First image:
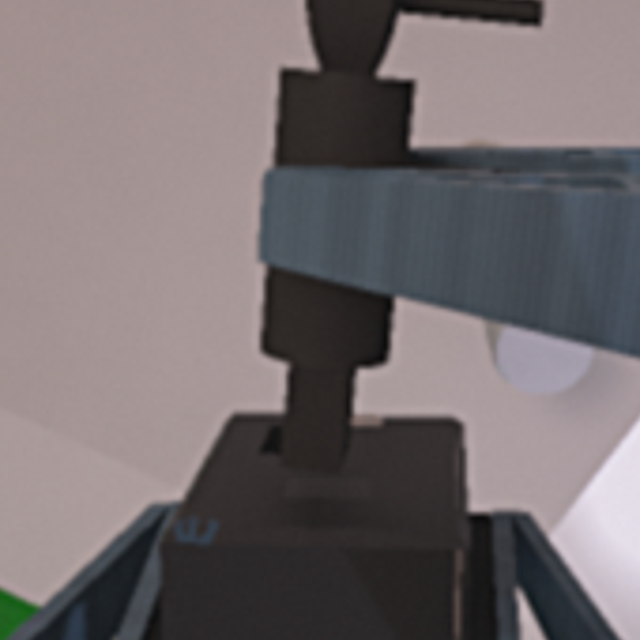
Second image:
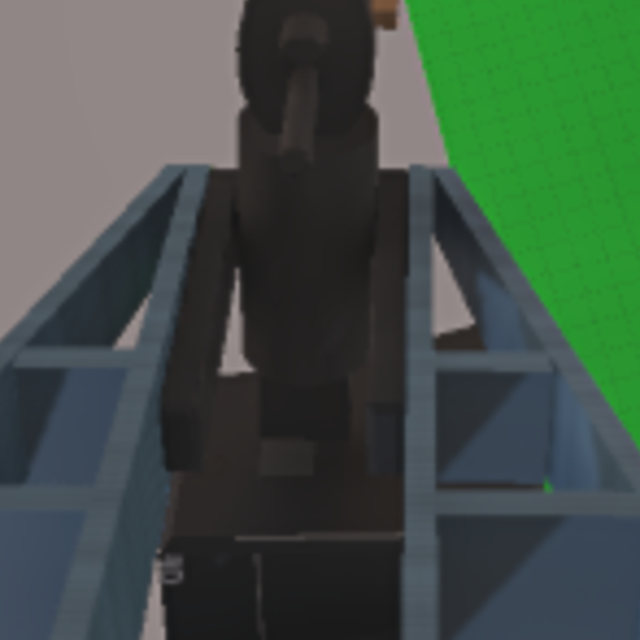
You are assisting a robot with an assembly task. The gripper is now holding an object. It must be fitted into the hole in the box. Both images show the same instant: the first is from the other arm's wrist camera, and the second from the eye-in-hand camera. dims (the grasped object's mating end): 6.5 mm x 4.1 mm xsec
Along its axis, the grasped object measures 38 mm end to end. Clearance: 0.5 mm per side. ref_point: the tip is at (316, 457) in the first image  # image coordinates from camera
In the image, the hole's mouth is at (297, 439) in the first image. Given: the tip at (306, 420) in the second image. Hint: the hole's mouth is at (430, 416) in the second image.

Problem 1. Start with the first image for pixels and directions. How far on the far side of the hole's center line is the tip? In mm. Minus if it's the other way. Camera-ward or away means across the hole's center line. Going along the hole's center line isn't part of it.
-9
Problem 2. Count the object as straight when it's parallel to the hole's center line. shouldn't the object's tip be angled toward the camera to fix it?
no
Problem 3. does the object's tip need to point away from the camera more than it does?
yes
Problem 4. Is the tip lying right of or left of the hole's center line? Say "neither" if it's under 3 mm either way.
neither
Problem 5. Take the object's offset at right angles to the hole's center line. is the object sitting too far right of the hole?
yes
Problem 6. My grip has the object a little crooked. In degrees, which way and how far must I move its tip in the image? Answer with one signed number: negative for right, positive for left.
-4.7°
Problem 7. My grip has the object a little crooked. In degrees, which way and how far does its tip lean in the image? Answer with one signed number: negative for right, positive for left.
4.7°
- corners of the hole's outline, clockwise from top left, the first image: (271, 424), (334, 425), (326, 455), (258, 454)
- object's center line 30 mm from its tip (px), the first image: (353, 10)
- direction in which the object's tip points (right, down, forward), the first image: [-0.10, 0.97, 0.22]
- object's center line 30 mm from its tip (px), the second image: (308, 69)
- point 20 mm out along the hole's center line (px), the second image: (429, 187)
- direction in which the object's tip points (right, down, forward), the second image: [-0.03, 0.88, 0.47]
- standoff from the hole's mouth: 2 mm
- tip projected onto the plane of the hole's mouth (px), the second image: (307, 439)
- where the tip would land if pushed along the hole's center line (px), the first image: (316, 480)
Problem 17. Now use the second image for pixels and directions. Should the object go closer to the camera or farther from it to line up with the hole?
Farther
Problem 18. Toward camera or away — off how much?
2 mm toward the camera.
